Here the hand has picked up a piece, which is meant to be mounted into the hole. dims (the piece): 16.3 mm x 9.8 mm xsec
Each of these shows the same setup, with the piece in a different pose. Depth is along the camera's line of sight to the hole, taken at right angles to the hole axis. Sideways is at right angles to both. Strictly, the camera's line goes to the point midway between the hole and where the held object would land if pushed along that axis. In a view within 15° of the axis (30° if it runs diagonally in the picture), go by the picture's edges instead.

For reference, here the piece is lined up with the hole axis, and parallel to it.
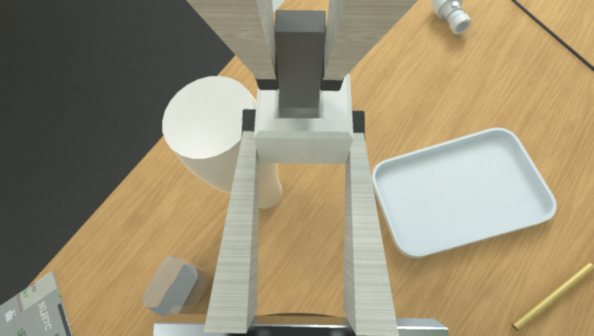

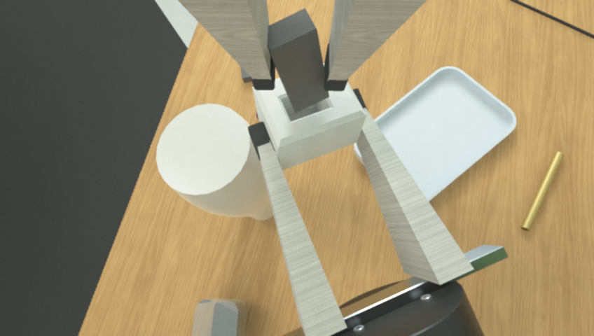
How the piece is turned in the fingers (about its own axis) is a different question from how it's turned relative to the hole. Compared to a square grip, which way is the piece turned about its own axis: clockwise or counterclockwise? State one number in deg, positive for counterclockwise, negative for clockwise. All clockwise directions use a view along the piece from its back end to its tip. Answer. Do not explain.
24
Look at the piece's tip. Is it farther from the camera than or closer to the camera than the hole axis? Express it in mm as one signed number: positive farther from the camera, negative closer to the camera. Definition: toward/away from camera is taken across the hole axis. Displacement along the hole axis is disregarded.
-2
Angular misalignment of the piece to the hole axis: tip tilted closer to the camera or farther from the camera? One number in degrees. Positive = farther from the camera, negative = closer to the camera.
6
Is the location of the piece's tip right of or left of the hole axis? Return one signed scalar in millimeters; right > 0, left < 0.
1
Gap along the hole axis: 7 mm

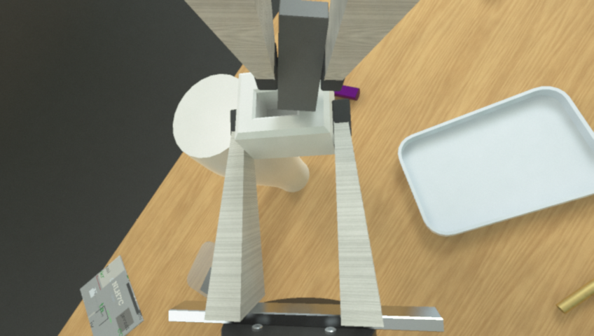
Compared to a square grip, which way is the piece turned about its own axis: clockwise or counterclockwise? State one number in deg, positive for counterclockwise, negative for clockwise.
-1
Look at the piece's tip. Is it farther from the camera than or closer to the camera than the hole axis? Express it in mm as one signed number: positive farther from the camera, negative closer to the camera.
-7
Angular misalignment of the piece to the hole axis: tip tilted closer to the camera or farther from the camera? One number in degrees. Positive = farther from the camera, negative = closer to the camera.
-9
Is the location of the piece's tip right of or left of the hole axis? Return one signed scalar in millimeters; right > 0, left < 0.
8
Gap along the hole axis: 3 mm

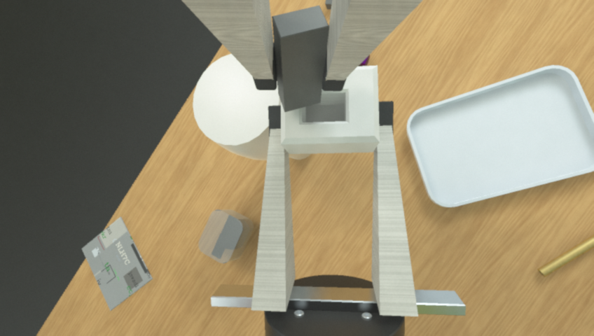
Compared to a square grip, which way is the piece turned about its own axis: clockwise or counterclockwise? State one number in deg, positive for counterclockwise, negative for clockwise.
18
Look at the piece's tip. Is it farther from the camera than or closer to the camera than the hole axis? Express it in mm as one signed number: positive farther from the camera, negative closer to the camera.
5
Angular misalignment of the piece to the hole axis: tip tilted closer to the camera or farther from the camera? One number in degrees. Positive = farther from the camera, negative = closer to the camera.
-14
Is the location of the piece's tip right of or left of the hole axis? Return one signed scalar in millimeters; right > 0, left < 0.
-10
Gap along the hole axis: 3 mm

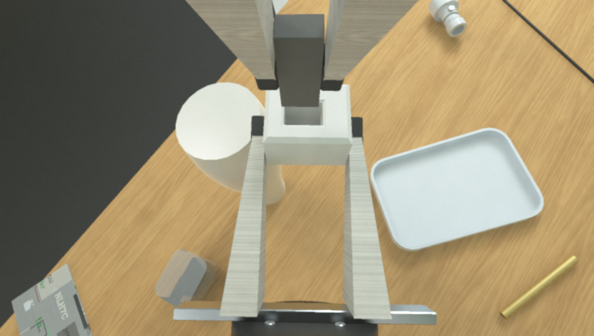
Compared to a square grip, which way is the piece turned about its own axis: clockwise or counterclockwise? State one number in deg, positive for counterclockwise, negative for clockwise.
0
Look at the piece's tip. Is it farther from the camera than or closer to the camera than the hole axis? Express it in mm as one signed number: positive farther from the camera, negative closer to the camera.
-4
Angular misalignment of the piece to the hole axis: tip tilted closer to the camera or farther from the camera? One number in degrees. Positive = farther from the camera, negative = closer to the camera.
3
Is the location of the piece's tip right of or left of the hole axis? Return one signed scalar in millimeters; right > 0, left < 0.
-2
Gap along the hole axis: 20 mm
